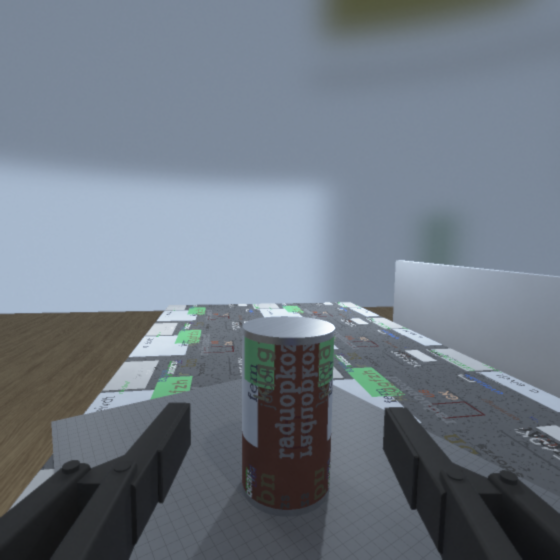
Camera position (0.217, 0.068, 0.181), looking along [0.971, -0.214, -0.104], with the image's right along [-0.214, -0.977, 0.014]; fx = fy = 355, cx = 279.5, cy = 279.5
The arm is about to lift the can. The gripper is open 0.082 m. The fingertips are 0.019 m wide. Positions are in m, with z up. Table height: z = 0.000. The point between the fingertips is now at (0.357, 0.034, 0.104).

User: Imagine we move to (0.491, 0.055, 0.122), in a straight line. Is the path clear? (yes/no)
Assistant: no

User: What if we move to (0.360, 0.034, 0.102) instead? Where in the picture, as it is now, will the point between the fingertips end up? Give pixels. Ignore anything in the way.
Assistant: (285, 427)

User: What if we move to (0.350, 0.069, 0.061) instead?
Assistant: (202, 546)

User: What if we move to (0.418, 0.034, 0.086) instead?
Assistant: (262, 403)

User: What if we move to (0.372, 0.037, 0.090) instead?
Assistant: (272, 437)

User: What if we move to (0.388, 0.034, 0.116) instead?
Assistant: (270, 372)

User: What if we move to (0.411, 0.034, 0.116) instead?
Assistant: (264, 358)

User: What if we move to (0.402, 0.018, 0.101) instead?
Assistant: (294, 387)
